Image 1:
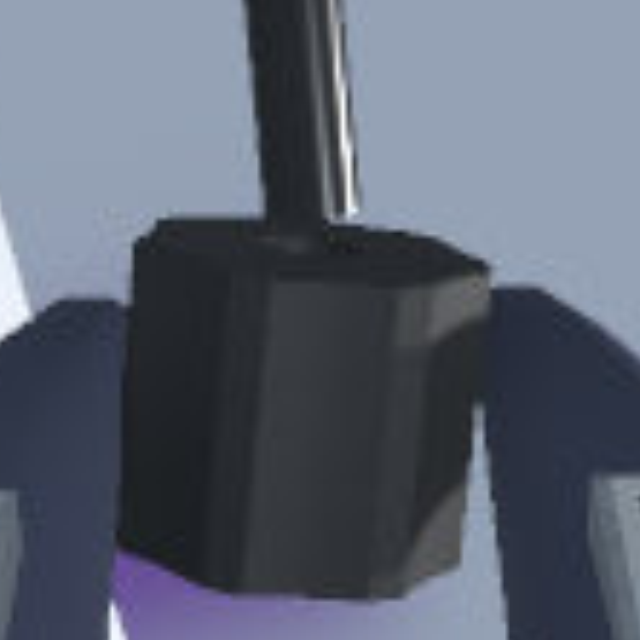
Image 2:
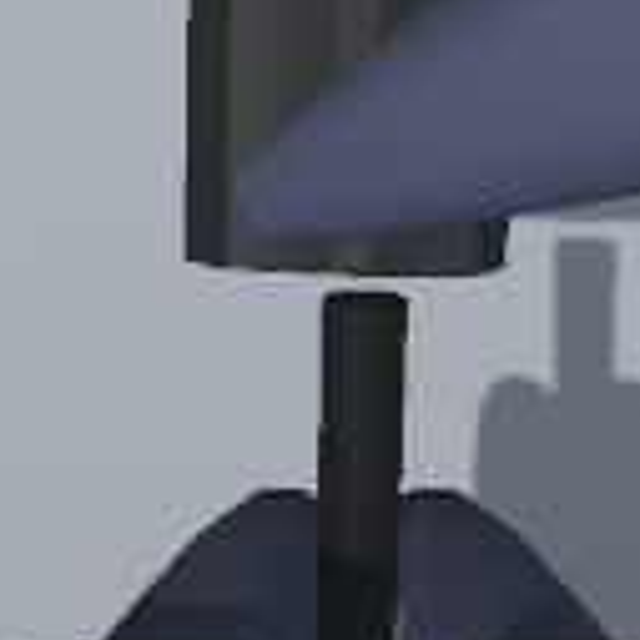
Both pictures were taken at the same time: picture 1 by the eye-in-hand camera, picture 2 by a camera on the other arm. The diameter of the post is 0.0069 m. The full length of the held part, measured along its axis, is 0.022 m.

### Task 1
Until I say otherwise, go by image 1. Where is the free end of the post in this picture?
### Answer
(312, 213)
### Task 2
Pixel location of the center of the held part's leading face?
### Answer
(313, 246)
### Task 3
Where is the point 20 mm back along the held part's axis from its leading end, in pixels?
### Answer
(287, 512)
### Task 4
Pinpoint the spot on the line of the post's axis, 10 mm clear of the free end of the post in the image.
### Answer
(325, 350)
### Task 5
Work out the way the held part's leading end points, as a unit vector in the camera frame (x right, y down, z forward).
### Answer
[0.10, -0.99, -0.13]
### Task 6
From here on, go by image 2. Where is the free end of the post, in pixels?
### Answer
(364, 299)
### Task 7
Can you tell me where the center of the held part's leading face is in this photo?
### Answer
(346, 266)
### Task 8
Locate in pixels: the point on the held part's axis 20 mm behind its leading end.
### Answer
(353, 10)
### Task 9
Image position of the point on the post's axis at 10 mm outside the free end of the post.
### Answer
(368, 175)
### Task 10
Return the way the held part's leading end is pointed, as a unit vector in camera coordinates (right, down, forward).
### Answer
[-0.03, 0.99, 0.12]
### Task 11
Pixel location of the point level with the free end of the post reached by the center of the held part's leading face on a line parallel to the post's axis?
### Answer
(345, 298)
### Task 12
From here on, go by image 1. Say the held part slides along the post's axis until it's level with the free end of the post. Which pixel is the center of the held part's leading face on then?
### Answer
(309, 210)
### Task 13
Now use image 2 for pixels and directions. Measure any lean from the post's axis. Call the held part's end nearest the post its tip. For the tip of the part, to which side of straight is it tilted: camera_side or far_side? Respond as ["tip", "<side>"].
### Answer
["tip", "camera_side"]
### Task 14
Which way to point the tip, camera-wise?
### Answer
Away from the camera.
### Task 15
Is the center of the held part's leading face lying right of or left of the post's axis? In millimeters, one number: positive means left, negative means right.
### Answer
1.5
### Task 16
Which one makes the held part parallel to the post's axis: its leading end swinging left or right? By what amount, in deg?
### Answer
0°
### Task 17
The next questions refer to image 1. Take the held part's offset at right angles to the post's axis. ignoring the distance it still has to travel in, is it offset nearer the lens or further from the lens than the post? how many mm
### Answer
further from the lens, 1.6 mm
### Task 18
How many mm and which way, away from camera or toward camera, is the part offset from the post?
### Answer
1.6 mm away from the camera.
